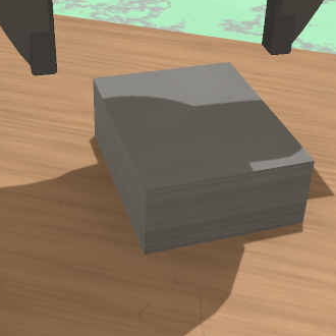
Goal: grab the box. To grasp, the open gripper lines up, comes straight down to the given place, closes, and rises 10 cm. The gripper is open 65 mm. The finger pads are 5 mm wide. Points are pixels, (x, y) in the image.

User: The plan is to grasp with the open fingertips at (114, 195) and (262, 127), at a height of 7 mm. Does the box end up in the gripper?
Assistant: Yes.
